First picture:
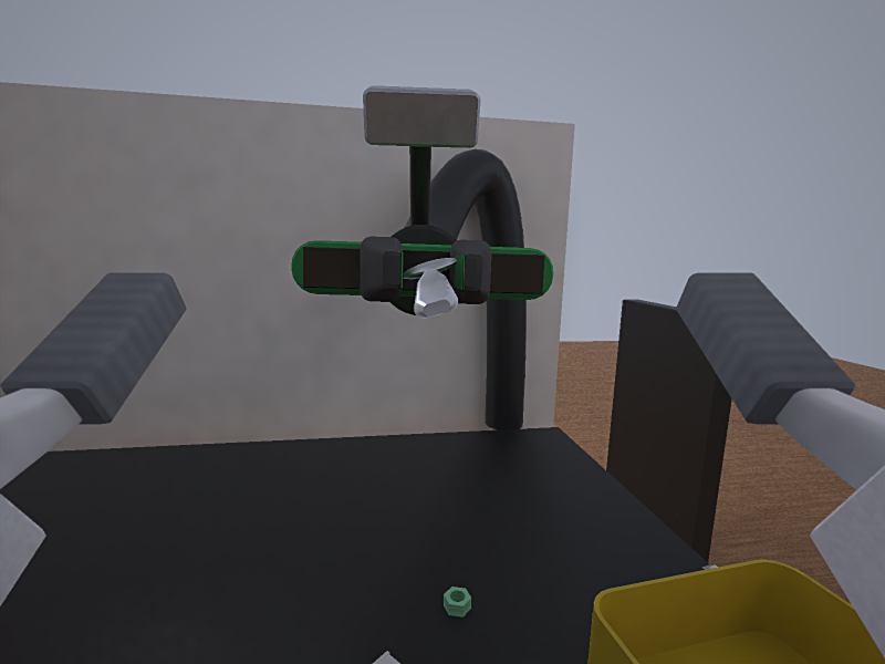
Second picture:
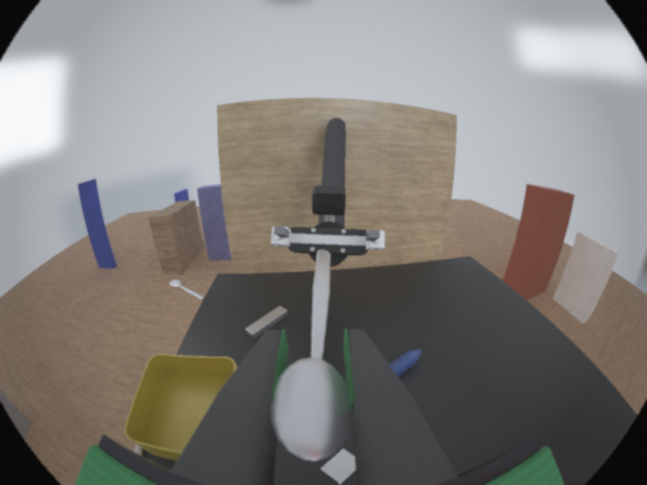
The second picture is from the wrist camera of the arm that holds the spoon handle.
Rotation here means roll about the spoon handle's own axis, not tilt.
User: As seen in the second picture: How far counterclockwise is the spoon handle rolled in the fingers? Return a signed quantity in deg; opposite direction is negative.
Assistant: -18.2
